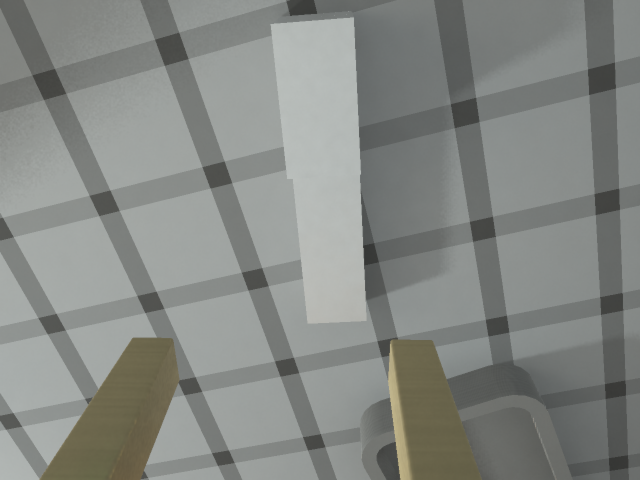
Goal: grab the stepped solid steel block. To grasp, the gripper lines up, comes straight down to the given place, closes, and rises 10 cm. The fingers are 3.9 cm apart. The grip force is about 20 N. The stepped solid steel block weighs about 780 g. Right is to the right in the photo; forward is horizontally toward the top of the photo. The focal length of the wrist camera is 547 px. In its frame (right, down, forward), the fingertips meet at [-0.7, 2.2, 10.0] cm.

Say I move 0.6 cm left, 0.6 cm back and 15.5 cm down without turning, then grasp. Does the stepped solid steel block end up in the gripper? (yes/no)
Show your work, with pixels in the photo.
Open fingertips: [258, 149] and [346, 149]
Their height above the table: 0.2 cm
Way in: a finger hits the stepped solid steel block at [348, 163].
Answer: no
